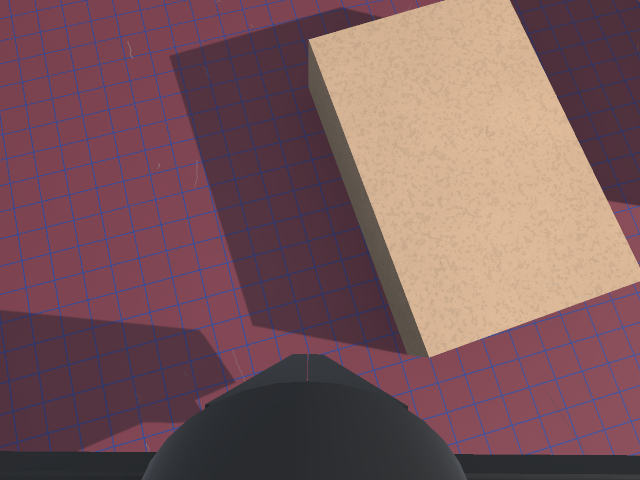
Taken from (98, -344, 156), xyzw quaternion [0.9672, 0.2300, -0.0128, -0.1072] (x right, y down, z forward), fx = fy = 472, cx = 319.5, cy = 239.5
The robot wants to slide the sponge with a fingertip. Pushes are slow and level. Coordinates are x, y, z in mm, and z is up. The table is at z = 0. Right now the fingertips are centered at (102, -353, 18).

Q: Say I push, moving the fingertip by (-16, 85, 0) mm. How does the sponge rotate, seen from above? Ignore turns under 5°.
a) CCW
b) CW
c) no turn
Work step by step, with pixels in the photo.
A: The push goes from (307, 378) to (383, 107).
In the photo, it goes mostly up.
The center of mass is at (454, 170). Projected to the push's height, it's at (458, 166).
The push's line passes left of the center of mass.
Pushing up, left of the center of mass, turns it clockwise.
Answer: b
